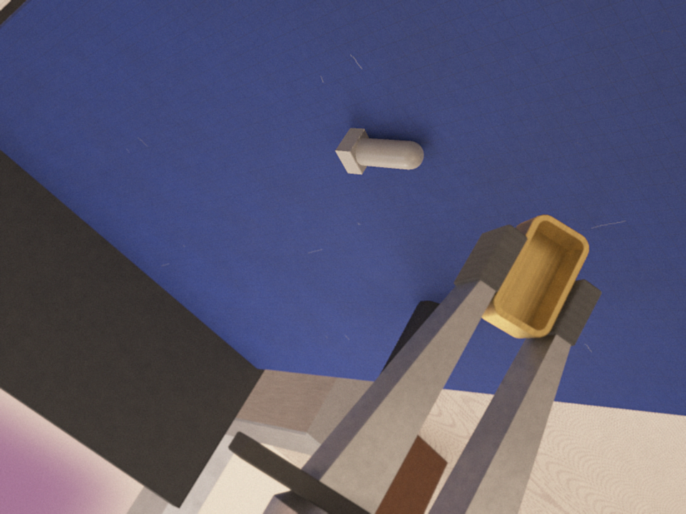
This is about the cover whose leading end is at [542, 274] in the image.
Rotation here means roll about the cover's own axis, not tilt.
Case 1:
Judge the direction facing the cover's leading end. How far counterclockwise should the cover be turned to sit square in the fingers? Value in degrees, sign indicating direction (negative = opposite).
-3

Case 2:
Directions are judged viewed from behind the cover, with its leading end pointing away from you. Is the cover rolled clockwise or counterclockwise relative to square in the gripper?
Clockwise

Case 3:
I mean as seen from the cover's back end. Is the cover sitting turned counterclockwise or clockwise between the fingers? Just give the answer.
Clockwise

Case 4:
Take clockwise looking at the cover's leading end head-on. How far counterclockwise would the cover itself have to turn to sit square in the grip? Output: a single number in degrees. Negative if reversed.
-3
